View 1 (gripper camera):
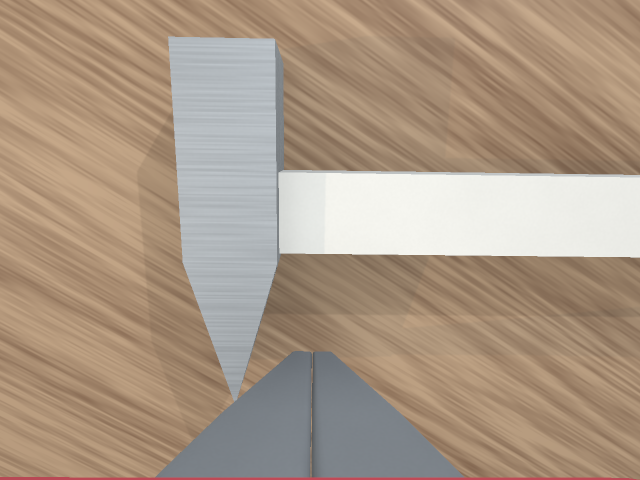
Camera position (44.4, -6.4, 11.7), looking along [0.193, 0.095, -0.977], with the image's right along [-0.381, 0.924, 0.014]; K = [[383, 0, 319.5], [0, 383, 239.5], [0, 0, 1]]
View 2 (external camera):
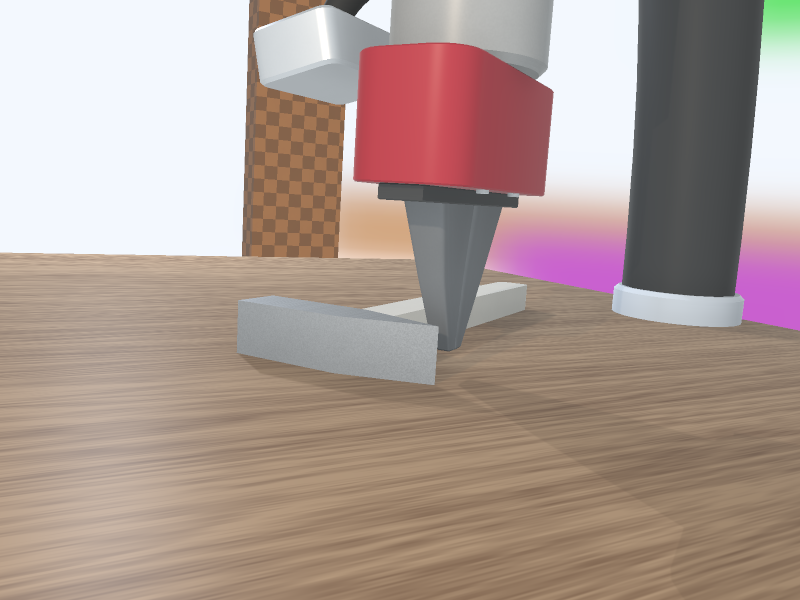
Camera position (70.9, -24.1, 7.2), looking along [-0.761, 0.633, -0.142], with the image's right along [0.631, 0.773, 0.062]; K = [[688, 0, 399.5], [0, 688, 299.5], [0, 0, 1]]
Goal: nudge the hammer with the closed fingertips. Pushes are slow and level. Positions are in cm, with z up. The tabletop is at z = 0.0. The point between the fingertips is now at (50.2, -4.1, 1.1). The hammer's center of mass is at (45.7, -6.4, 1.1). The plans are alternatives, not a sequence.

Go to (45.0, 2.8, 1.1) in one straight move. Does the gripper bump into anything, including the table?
No

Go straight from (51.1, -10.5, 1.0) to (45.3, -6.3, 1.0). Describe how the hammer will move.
It slides along with almost no turn.

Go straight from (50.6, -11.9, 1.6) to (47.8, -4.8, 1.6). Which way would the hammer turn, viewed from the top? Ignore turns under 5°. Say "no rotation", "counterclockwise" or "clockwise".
counterclockwise

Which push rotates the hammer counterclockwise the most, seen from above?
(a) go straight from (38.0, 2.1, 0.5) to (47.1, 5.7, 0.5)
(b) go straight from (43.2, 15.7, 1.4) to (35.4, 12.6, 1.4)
(b)

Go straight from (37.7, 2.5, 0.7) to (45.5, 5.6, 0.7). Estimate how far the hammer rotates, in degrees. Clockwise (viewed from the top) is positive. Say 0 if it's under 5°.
25

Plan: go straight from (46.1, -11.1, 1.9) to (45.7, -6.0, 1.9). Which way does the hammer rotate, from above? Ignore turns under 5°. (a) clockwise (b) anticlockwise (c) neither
c

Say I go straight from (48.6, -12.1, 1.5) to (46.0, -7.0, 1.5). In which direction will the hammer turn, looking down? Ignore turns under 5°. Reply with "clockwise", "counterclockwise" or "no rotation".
no rotation

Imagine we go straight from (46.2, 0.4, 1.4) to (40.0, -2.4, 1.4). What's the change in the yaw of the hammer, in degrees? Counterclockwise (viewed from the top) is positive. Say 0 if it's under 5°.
40

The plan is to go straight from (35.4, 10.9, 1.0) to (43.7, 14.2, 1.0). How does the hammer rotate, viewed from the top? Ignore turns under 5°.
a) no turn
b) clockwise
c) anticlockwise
b

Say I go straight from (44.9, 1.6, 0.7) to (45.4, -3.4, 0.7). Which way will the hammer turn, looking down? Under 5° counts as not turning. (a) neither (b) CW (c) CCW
c
